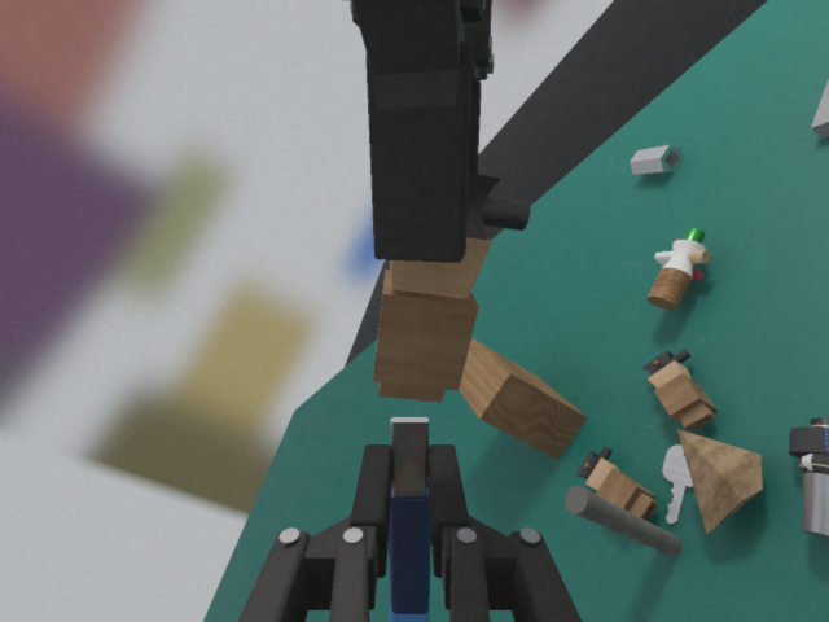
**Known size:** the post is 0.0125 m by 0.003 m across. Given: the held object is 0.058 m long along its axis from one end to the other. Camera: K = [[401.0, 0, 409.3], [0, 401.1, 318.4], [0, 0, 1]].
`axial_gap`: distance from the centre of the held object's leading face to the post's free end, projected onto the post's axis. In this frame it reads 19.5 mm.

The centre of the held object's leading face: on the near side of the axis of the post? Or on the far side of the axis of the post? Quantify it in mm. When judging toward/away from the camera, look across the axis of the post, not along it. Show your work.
Leading end at (410, 392), post at (409, 419)
Gap along the axis ≈ 19.5 mm
Pushed straight on, it lands at (409, 450)
Its miss has a component of 30.1 px to the near side
Scale that way ≈ 2.01 px/mm
Offset = 30.1 / 2.01 = 15.0 mm
Final answer: 15.0 mm to the near side
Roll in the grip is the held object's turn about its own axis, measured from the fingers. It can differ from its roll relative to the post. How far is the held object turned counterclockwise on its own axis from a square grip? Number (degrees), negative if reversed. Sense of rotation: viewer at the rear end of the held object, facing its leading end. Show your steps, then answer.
Across its leading end, its midline runs from (378, 388) to (441, 395)
Square in the fingers, that would run from (379, 384) to (440, 400)
So it's rolled about 15° counterclockwise
Final answer: 15
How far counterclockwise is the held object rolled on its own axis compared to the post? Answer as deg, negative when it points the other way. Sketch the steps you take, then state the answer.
Across its leading end, its midline runs from (378, 388) to (441, 395)
Matched to the post, that would run from (378, 388) to (441, 396)
So it's rolled about 2° counterclockwise
Final answer: 2
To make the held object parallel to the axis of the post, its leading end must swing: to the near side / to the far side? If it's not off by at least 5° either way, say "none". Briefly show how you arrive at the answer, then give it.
If it were straight, the held object would be seen about 59° from end-on
It's seen about 58° from end-on
Its rear end leans 59 - 58 = 1° to the near side, so its leading end points to the far side
Final answer: none
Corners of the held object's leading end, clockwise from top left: (379, 381), (439, 387), (442, 403), (377, 396)
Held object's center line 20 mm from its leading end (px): (421, 326)
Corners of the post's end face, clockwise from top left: (391, 417), (428, 417), (429, 422), (390, 422)
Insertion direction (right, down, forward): [0.00, 0.93, 0.36]
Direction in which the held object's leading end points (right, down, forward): [-0.15, 0.92, 0.37]
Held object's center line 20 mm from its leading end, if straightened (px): (410, 324)
